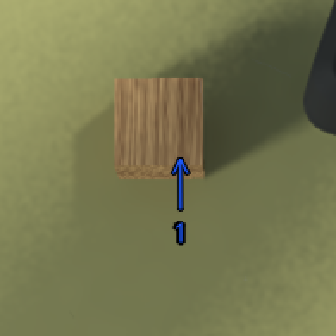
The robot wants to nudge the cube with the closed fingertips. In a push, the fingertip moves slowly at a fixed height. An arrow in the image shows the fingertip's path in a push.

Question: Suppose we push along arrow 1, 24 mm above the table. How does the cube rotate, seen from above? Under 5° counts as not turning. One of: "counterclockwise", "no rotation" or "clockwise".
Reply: counterclockwise
